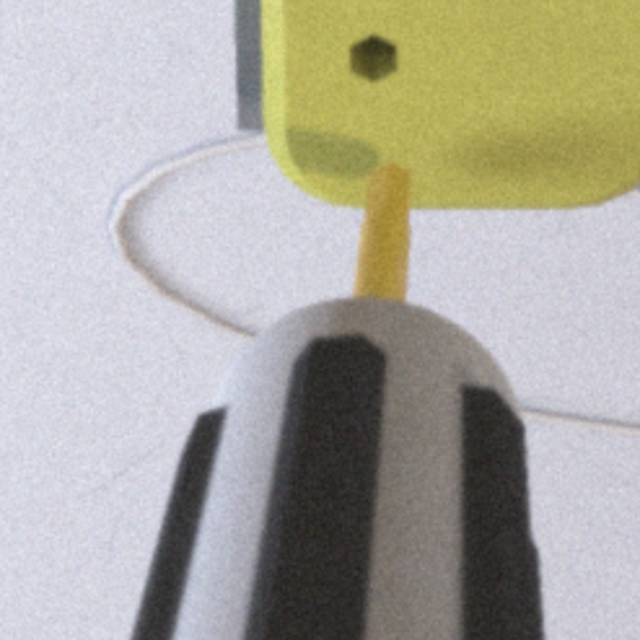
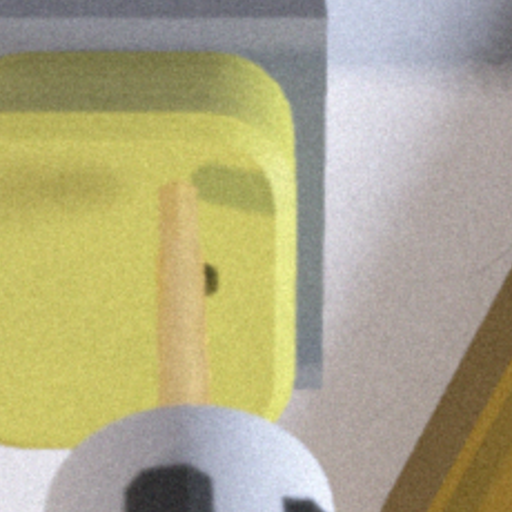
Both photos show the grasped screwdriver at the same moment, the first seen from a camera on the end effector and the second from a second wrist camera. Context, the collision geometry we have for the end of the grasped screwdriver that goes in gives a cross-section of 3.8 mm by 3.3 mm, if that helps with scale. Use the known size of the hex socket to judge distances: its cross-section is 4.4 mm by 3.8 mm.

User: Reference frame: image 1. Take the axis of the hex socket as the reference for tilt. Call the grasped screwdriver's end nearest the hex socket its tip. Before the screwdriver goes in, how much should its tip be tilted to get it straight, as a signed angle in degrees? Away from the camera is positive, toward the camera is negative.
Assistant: -10°
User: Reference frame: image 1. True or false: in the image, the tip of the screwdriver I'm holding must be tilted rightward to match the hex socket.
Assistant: False
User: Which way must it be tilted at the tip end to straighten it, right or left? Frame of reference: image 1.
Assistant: left
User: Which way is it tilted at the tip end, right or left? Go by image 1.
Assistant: right
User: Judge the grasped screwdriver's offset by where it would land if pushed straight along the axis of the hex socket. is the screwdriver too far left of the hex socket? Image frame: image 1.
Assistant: no
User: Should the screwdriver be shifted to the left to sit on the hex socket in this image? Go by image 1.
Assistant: Yes
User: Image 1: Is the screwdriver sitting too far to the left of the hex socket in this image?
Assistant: No
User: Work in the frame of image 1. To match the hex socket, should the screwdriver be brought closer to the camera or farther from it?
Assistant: Closer
